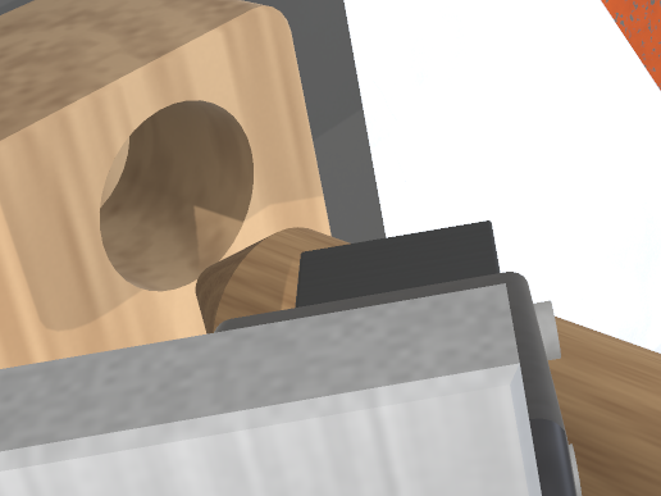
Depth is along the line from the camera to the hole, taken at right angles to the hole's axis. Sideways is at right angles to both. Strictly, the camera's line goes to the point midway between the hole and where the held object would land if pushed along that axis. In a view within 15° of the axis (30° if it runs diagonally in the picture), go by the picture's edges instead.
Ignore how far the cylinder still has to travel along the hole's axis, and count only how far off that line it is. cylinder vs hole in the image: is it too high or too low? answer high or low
low
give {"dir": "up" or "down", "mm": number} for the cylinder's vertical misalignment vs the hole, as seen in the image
{"dir": "down", "mm": 9.4}
